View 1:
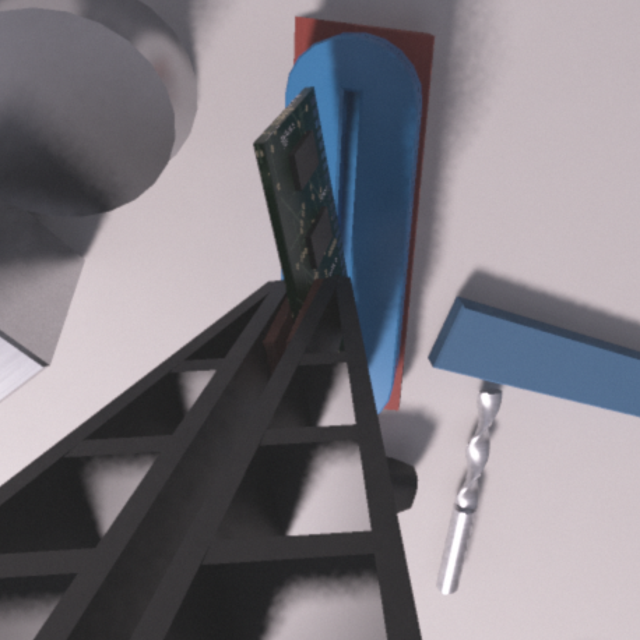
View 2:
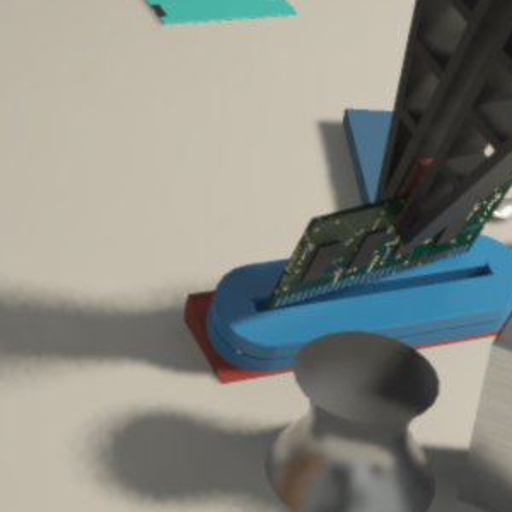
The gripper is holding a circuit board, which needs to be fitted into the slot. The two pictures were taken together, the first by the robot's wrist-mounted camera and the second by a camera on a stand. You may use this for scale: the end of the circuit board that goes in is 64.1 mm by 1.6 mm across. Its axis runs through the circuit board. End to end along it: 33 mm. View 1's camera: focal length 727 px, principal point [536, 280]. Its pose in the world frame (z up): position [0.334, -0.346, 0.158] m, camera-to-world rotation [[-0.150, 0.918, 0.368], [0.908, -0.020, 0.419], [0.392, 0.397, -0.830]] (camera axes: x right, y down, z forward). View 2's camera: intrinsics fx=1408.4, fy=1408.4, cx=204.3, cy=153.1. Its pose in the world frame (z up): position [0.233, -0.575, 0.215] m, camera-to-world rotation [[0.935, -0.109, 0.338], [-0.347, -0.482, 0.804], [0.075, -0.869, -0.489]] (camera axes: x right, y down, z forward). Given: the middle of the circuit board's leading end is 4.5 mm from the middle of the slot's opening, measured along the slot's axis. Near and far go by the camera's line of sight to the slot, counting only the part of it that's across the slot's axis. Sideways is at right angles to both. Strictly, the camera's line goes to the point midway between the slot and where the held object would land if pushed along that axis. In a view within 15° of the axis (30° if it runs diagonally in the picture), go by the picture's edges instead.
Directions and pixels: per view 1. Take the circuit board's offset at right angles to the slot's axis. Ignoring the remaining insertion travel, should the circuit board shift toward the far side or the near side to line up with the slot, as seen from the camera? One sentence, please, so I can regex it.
It should shift toward the far side.
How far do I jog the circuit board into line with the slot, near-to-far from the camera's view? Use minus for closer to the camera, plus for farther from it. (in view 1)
+2.5 mm
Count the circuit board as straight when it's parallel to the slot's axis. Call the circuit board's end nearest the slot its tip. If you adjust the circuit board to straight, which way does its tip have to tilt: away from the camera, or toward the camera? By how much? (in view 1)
Away from the camera, 6 degrees
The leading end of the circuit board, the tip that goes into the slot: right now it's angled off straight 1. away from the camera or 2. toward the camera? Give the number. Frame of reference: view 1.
2
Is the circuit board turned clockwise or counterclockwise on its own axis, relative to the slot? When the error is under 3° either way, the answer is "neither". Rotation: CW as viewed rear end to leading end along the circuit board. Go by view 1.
Counterclockwise
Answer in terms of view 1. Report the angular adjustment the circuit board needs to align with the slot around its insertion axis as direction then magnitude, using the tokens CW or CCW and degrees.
CW 11
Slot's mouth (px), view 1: [342, 252]
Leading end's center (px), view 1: [339, 247]
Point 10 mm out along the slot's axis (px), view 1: [333, 270]
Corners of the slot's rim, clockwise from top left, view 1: [343, 90], [359, 93], [342, 389], [327, 388]
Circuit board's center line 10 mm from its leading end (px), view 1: [329, 270]
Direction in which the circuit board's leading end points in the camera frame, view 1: [-0.05, -0.48, 0.88]
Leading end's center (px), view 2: [371, 277]
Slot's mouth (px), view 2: [375, 286]
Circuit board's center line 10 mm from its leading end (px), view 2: [386, 252]
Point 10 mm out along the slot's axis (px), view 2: [387, 262]
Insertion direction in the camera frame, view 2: [-0.19, 0.66, 0.73]
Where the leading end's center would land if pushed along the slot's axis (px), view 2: [366, 288]
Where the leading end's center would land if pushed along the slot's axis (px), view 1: [343, 240]
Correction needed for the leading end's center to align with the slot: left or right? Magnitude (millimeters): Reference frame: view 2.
2.0 mm right
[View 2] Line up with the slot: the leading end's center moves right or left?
Right
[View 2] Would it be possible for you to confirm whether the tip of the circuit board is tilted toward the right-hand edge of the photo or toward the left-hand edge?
It is tilted toward the left-hand edge.
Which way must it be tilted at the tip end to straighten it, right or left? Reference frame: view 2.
right
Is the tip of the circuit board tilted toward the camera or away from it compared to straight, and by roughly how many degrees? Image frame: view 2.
Toward the camera, 4°
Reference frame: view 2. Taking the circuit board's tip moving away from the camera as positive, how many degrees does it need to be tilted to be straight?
4°
